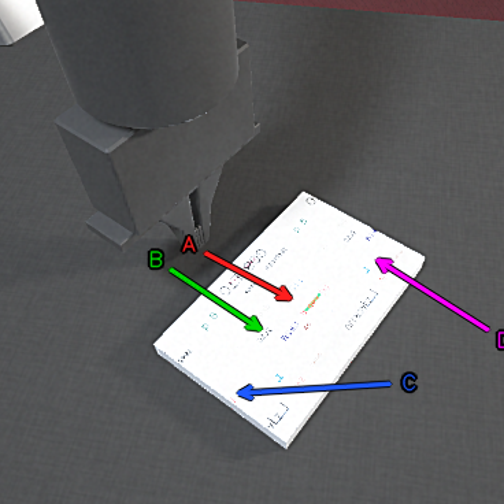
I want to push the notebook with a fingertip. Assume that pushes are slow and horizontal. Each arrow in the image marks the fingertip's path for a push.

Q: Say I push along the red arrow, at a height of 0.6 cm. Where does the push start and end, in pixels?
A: From [206, 253] to [289, 298]

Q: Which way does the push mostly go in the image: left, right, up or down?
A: right

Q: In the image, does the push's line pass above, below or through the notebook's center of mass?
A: Through it

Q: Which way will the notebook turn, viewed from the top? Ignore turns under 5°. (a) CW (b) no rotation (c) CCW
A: b
